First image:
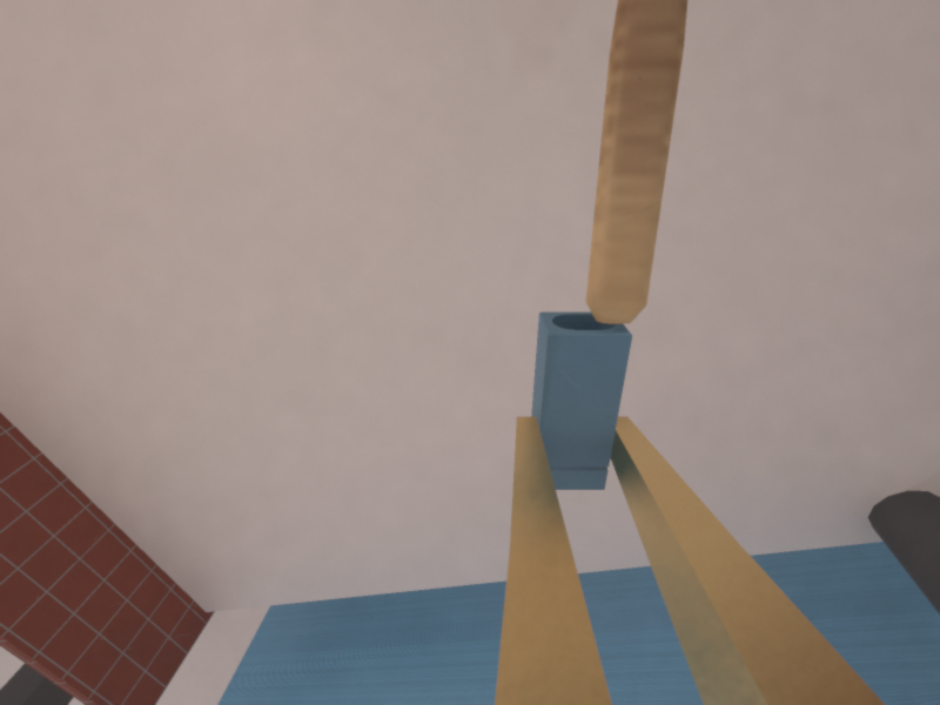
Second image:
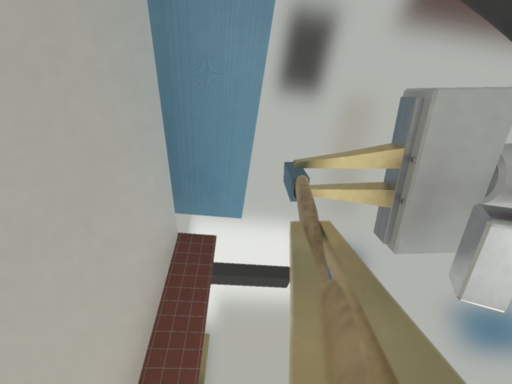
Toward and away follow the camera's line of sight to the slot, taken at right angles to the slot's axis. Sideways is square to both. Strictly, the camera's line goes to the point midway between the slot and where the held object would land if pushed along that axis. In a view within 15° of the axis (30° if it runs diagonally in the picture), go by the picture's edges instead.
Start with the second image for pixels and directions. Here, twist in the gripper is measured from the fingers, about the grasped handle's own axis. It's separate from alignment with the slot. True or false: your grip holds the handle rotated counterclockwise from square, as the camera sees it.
False
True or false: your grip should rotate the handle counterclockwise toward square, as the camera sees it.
True
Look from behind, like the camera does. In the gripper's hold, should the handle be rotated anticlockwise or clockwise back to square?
It should be rotated anticlockwise by 7 degrees.
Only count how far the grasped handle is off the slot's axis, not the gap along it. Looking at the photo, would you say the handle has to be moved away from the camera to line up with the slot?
Yes
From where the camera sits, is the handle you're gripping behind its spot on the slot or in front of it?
In front
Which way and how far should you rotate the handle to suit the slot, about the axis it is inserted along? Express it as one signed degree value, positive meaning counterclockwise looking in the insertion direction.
+7°
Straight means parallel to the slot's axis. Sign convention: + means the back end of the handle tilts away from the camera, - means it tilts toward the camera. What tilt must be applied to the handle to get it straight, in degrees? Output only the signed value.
+3
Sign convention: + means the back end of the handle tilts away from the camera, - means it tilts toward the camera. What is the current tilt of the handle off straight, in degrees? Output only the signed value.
-3
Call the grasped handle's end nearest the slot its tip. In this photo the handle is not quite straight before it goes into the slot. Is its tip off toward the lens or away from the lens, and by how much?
Away from the lens, 3°
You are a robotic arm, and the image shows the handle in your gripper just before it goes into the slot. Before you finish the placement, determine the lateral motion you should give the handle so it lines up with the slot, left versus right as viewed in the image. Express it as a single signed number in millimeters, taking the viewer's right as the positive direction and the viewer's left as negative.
-3.4 mm
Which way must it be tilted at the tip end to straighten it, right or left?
left
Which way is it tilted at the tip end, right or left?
right
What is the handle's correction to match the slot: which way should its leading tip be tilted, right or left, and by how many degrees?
Left, 6 degrees
